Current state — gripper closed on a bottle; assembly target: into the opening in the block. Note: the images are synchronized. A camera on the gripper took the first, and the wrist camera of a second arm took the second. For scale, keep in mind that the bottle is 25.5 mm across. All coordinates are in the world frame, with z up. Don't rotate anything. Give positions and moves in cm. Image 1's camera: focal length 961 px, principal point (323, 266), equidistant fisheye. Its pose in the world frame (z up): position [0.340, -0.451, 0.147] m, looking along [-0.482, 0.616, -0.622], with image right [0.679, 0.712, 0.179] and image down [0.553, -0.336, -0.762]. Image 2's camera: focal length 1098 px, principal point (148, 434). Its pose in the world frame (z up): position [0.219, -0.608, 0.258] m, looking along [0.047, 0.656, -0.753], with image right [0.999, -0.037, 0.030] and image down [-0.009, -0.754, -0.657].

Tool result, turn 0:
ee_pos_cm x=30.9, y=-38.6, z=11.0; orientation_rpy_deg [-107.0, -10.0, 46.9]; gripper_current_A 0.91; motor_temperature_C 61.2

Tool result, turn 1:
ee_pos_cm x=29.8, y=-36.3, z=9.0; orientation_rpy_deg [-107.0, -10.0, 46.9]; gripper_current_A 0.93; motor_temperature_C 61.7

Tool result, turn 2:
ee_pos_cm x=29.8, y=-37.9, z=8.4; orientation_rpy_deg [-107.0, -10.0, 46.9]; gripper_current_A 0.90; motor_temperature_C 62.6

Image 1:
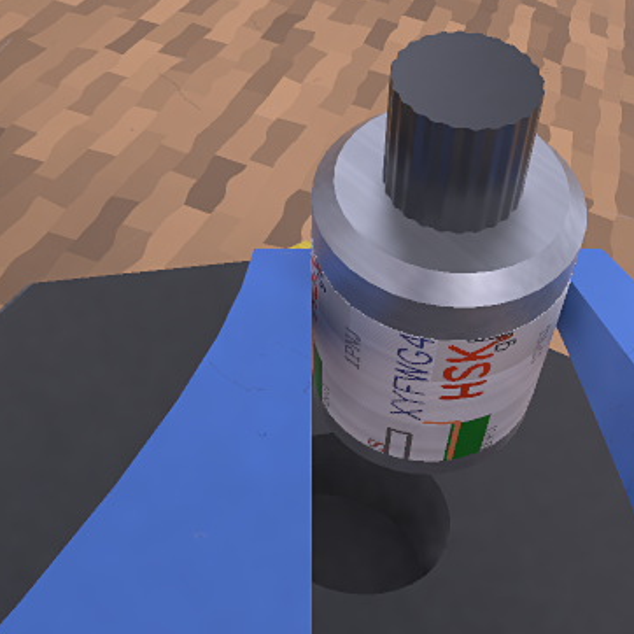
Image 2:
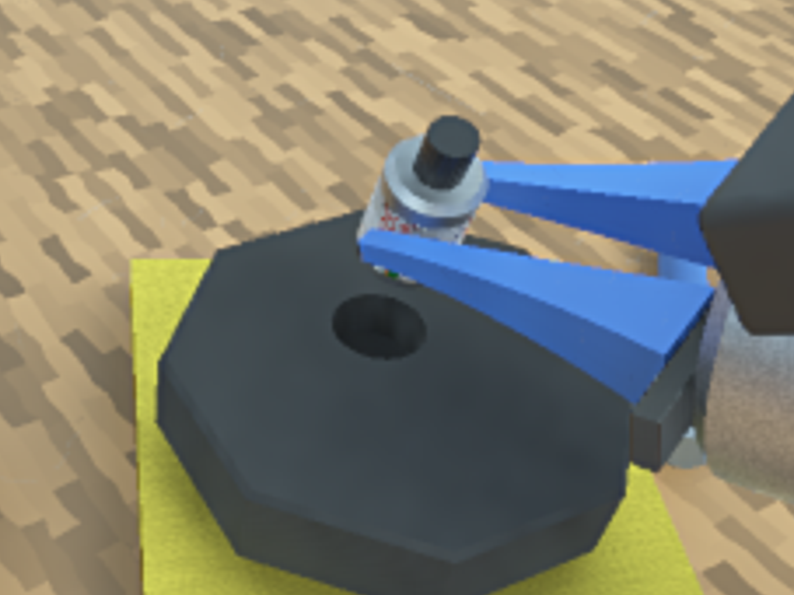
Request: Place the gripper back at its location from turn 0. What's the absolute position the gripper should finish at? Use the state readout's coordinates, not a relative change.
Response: x=30.9, y=-38.6, z=11.0
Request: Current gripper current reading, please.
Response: 0.90 A
